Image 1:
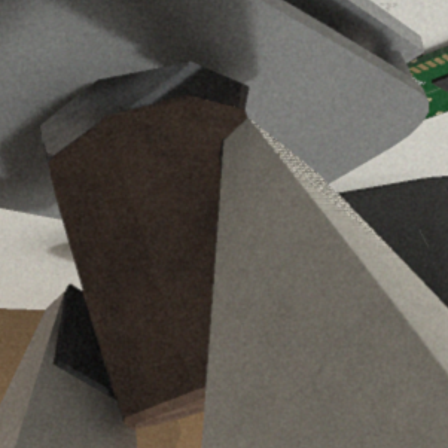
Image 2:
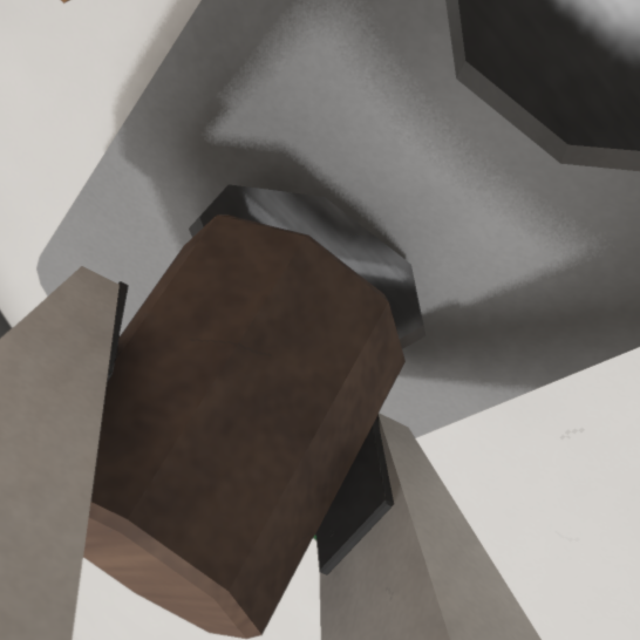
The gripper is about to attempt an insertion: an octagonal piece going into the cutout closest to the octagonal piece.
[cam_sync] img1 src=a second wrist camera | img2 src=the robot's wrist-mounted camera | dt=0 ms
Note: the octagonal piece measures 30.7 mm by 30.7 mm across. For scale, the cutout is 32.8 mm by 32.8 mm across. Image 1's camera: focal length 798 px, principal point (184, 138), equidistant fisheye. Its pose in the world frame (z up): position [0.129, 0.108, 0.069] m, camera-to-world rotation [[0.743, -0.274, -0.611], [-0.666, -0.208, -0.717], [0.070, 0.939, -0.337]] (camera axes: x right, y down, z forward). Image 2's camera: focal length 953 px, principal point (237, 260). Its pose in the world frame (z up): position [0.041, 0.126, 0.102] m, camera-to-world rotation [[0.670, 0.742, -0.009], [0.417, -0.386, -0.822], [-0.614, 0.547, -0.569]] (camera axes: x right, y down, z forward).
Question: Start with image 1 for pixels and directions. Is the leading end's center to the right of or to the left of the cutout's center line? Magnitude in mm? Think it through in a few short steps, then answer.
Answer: Leading end at (144, 146), cutout at (146, 128)
Gap along the axis ≈ 3.5 mm
Pushed straight in, it lands at (140, 127)
Its miss has a component of 5.6 px to the left
Scale that way ≈ 6.33 px/mm
Offset = 5.6 / 6.33 = 0.9 mm
Answer: 0.9 mm left

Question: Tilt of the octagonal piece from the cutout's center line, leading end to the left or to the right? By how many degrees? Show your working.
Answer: Leading end at (144, 146)
30 mm back along its center line: (206, 328)
If it were straight, that would be at (191, 329)
The difference has a component of 15.5 px to the right
At about 7.03 px/mm, that's 15.5 / 7.03 = 2.2 mm
Its tail end leans asin(2.2 / 30) = 4° that way, so its leading end points to the left
Answer: 4° left

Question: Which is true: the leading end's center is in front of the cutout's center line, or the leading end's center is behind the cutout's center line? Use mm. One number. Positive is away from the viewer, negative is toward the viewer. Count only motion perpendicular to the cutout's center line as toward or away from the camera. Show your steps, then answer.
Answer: Image 1: leading end at (144, 146), cutout at (146, 128)
Image 2: leading end at (295, 295), cutout at (303, 280)
Let g be the gap along the axis, d the offset away from image 1's camera, and s the offset to the right in image 1
s ≈ -0.9 mm
In image 1 it looks 2.7 mm out along the axis: 0.87 g + 0.49 d = 2.7
In image 2 it looks 0.0 mm across the axis (right is positive): -0.79 d + 0.61 s = 0.0
Solving: g = 3.5 mm, d = -0.7 mm
Answer: -0.7

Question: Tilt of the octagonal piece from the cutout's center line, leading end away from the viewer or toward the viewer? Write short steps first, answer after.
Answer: Leading end at (144, 146)
30 mm back along its center line: (206, 328)
If it were straight, that would be at (191, 329)
The difference has a component of 4.9 px away from the viewer
At about 1.73 px/mm, that's 4.9 / 1.73 = 2.8 mm
Its tail end leans asin(2.8 / 30) = 5° that way, so its leading end points toward the viewer
Answer: toward
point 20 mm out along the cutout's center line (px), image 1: (175, 243)
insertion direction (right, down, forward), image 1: [-0.24, -0.85, 0.47]
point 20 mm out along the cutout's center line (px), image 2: (238, 396)
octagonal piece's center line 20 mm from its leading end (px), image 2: (219, 418)
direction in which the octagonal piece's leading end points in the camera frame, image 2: [0.49, -0.74, 0.45]
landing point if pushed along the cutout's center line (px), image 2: (306, 276)
